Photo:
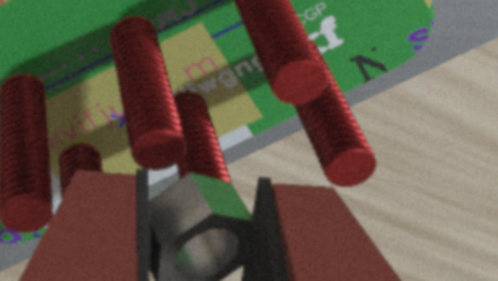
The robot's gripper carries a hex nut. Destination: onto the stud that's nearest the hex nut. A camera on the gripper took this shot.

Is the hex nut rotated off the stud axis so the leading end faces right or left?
Left
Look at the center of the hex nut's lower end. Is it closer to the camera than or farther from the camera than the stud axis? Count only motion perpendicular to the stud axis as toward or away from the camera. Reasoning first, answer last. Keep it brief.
Leading end at (184, 211), stud at (159, 152)
Gap along the axis ≈ 5.2 mm
Pushed straight on, it lands at (174, 170)
Its miss has a component of 21.1 px farther from the camera
Scale that way ≈ 6.8 px/mm
Offset = 21.1 / 6.8 = 3.1 mm
=> Farther
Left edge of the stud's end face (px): (131, 158)
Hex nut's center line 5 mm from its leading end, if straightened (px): (194, 256)
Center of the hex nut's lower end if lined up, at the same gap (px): (168, 193)
